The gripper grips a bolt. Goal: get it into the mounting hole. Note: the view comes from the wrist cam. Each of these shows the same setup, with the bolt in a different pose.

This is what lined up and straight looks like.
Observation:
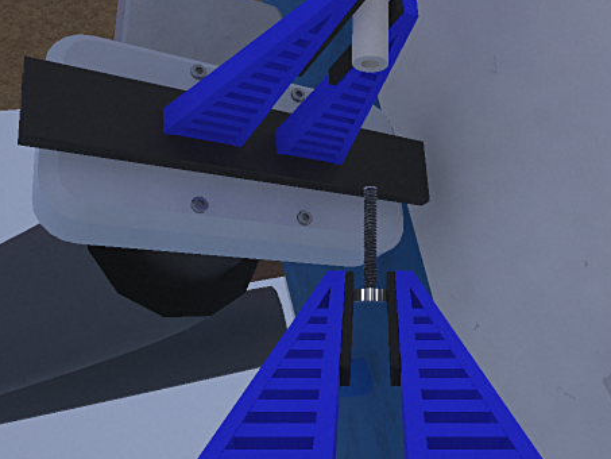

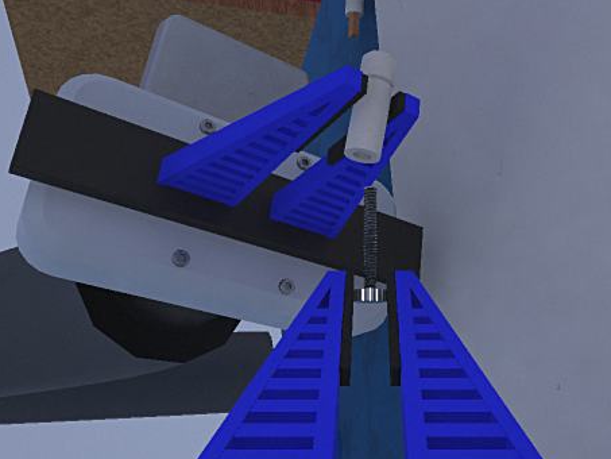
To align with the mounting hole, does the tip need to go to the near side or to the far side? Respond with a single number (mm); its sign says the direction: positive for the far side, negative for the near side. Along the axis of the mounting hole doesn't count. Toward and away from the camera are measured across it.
0.6
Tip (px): (370, 187)
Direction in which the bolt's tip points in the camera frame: [0.00, -0.99, 0.14]

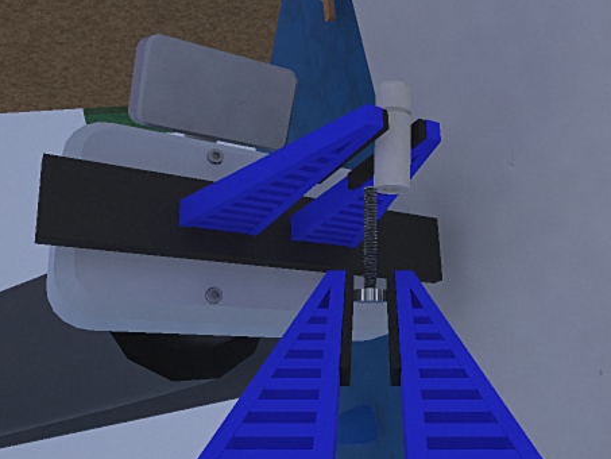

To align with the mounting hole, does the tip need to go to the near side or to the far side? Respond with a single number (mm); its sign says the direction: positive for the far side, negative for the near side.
3.3
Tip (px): (370, 187)
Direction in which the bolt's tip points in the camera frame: [0.00, -0.99, 0.14]

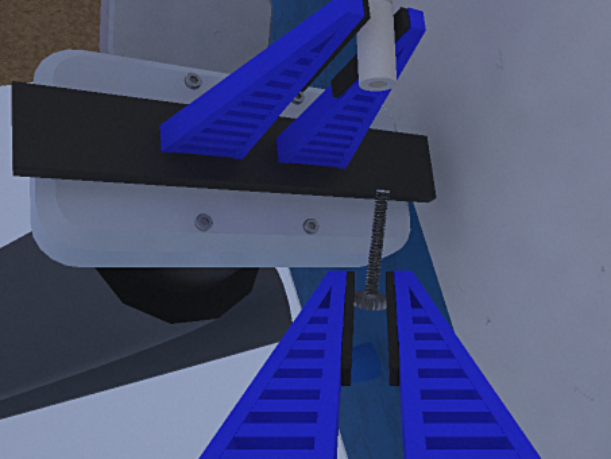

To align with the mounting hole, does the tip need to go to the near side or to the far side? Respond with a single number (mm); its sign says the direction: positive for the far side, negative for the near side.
2.0
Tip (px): (383, 190)
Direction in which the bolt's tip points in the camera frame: [0.11, -0.98, -0.18]

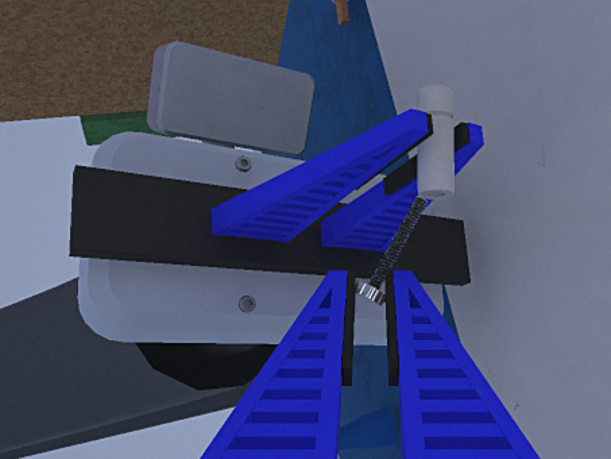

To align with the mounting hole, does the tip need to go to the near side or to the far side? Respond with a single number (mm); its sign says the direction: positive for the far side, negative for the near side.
2.2
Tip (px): (422, 198)
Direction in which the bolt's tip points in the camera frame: [0.48, -0.87, 0.12]

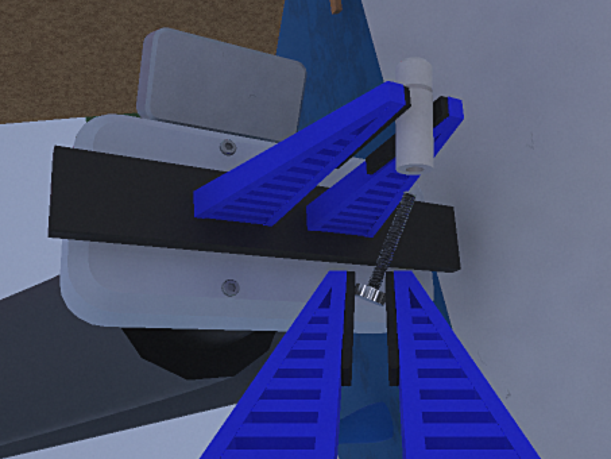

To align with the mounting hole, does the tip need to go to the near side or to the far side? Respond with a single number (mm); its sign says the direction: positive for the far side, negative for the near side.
-1.4
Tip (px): (410, 193)
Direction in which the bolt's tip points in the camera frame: [0.37, -0.92, 0.13]
